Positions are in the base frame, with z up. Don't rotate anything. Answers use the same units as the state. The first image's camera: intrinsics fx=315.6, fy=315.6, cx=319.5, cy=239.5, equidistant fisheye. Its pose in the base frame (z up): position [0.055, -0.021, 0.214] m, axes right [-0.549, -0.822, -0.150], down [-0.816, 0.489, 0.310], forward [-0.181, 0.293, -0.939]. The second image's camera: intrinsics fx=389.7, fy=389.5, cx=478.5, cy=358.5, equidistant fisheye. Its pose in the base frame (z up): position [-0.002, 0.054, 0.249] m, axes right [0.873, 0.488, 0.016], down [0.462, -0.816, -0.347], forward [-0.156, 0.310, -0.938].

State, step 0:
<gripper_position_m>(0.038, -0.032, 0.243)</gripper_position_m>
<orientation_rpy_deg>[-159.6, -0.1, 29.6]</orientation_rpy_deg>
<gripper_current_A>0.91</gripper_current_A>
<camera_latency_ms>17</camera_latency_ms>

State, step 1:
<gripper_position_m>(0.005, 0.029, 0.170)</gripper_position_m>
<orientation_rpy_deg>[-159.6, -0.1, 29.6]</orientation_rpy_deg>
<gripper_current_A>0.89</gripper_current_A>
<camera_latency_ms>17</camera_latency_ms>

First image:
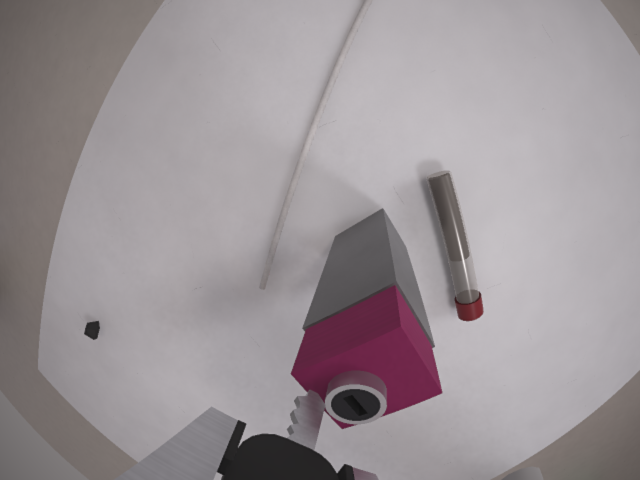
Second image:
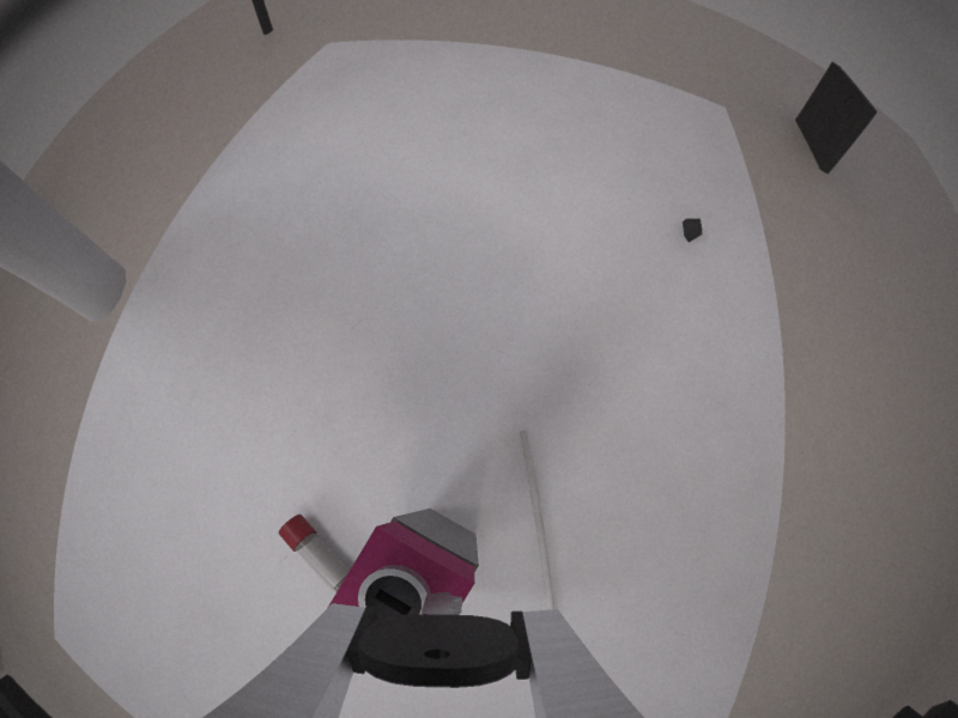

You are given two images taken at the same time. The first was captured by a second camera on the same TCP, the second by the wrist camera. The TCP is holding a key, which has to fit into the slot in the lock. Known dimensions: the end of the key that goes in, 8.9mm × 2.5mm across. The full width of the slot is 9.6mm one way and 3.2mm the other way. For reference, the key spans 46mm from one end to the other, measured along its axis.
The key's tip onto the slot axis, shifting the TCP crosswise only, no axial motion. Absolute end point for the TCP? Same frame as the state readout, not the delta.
(-0.005, 0.020, 0.170)

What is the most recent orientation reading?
[-159.6, -0.1, 29.6]
